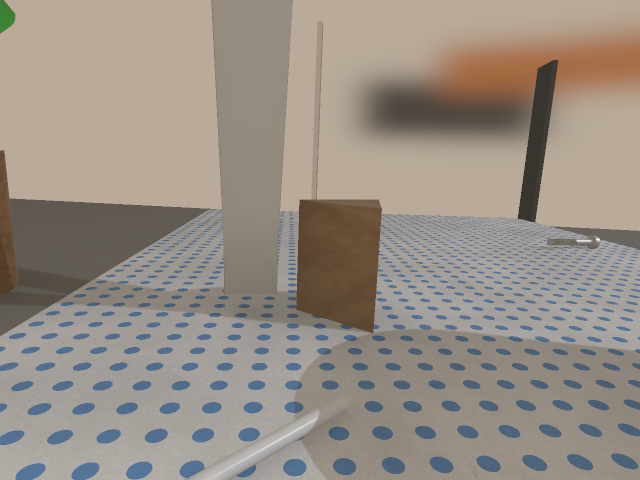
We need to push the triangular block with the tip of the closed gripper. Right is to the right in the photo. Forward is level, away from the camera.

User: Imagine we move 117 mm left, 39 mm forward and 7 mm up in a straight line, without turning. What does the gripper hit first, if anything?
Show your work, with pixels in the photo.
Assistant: Path of the gripper's tip: [250, 289] to [4, 238]
Height above the table: 8 mm to 15 mm
After 95 mm, a finger hits the wooden cylinder at [0, 150].
Answer: The wooden cylinder
